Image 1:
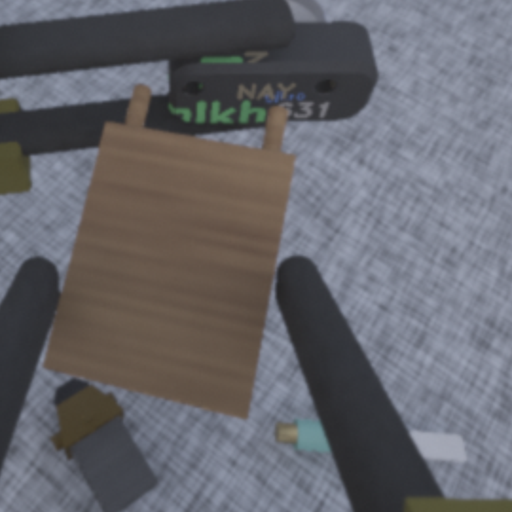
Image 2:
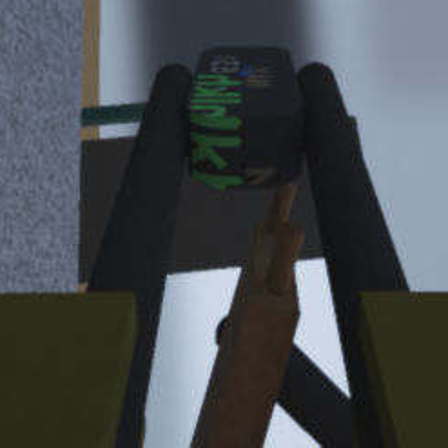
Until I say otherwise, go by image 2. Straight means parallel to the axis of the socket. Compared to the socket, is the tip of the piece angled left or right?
Right.
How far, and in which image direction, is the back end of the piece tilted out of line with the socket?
16.3° to the left
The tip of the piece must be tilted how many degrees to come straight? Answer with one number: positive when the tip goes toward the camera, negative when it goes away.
+14.5°
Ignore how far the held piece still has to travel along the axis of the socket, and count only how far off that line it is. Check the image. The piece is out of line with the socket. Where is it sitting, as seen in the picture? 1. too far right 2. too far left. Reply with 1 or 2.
1
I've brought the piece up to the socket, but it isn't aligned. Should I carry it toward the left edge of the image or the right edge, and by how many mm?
The left edge, 6.1 mm
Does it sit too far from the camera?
No.
